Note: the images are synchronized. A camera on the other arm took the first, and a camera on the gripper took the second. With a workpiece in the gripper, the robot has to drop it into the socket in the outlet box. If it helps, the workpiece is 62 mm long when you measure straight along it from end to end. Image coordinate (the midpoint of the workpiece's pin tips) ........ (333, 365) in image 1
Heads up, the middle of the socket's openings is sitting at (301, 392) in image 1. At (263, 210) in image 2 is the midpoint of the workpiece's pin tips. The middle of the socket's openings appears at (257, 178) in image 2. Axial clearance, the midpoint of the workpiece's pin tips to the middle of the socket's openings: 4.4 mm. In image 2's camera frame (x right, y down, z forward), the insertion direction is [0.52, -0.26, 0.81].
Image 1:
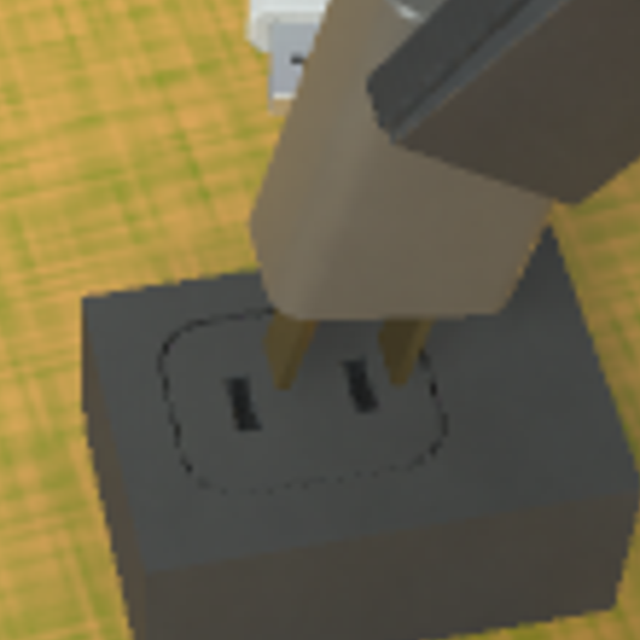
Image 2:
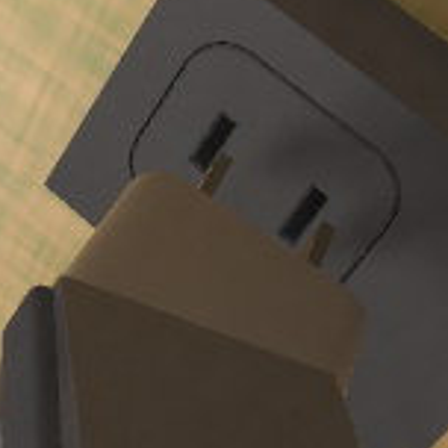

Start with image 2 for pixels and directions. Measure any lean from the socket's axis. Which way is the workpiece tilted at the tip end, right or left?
Left

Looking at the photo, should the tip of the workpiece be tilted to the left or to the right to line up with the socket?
To the right.

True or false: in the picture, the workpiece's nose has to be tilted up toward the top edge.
False

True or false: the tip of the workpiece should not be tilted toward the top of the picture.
True

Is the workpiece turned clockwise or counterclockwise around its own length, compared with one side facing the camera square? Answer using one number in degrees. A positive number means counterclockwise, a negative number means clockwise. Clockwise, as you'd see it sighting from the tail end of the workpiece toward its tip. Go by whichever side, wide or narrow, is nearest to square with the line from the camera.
-8

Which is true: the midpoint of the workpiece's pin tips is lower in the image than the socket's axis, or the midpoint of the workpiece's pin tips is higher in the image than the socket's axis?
lower
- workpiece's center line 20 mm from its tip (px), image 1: (384, 246)
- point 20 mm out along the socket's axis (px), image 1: (311, 279)
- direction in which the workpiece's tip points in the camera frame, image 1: [-0.22, 0.61, 0.76]
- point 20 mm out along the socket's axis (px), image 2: (179, 234)
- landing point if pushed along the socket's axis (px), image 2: (278, 198)
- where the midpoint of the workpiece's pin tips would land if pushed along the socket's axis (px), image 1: (330, 389)
